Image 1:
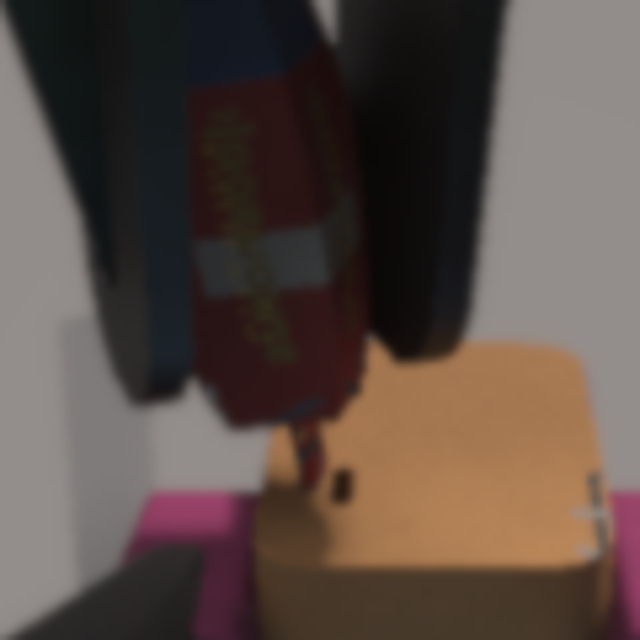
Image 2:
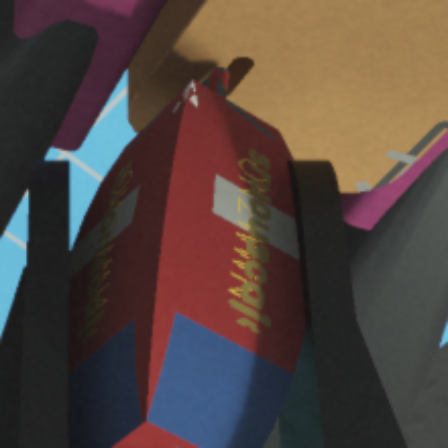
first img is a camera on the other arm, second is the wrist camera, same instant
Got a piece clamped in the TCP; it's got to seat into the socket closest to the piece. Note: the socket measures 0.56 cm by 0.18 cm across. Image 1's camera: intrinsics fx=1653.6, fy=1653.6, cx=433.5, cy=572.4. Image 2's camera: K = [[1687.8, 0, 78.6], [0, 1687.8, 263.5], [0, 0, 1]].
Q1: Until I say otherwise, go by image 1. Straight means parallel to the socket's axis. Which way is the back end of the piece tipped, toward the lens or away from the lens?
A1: Away from the lens

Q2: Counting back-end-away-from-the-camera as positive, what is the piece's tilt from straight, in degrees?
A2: 7 degrees

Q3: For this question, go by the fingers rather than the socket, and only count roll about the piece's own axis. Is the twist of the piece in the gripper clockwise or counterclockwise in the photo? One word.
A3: clockwise

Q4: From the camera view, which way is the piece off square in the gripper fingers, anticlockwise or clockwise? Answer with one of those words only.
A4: clockwise

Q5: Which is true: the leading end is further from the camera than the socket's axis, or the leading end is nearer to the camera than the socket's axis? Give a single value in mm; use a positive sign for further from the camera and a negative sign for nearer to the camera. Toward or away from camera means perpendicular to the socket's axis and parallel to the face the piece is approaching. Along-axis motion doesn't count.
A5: 0

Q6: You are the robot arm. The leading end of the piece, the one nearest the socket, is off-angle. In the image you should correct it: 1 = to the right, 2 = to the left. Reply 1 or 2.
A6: 2

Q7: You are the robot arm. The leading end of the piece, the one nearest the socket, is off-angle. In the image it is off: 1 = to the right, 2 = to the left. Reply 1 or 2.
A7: 1

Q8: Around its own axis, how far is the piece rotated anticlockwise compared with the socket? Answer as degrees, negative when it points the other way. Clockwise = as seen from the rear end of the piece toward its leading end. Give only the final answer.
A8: -9
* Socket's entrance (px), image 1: (342, 486)
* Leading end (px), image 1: (316, 478)
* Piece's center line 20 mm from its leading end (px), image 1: (257, 213)
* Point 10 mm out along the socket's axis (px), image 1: (337, 363)
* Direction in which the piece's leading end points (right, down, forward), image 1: [0.17, 0.88, 0.44]
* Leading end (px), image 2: (207, 85)
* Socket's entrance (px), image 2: (231, 77)
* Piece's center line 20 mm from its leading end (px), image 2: (183, 274)
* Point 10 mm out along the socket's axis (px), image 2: (234, 181)
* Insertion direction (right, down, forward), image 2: [0.02, -0.85, 0.52]
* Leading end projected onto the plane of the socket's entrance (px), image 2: (207, 75)
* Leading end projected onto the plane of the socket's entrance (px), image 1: (316, 490)
